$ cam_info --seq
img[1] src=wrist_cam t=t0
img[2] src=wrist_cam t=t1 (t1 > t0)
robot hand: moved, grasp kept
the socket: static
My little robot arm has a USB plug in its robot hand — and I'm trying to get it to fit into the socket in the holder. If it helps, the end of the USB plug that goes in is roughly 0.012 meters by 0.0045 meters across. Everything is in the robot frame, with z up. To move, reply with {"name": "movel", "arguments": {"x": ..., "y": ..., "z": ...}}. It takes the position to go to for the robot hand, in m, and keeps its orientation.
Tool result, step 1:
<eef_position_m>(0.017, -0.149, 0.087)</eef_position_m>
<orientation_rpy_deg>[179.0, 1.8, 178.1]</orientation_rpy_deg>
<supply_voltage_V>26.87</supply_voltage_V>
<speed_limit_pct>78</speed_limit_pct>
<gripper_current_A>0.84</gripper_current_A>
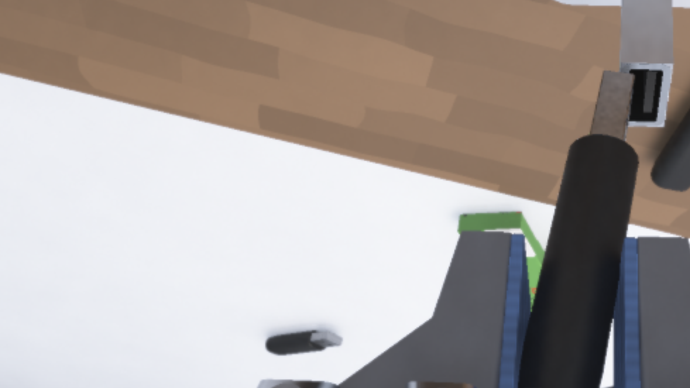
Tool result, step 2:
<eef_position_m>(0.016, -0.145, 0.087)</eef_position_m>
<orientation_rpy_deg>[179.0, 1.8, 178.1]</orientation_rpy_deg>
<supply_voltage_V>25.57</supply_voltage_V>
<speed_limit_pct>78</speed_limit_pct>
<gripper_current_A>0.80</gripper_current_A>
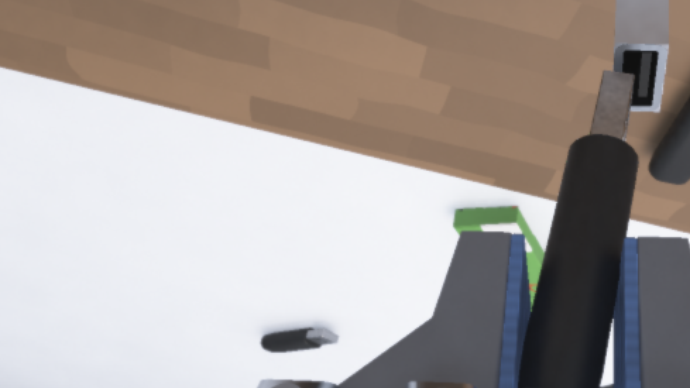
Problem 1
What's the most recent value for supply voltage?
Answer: 25.57 V
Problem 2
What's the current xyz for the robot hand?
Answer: (0.016, -0.145, 0.087)
